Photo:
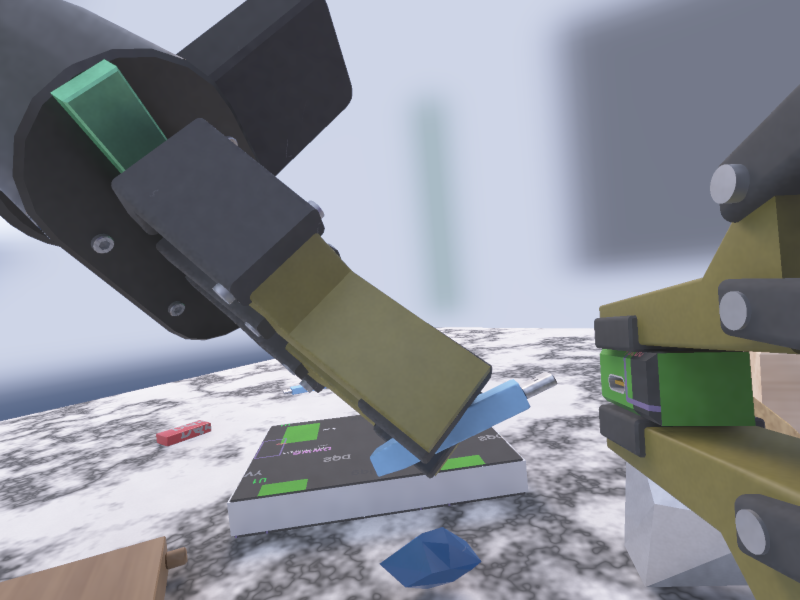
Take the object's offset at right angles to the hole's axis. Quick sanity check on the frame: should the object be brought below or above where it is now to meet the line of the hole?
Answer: Below
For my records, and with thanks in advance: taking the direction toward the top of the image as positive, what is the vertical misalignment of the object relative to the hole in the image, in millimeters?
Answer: +1.4 mm
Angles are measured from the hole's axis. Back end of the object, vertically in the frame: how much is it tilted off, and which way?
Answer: 25.1°, down
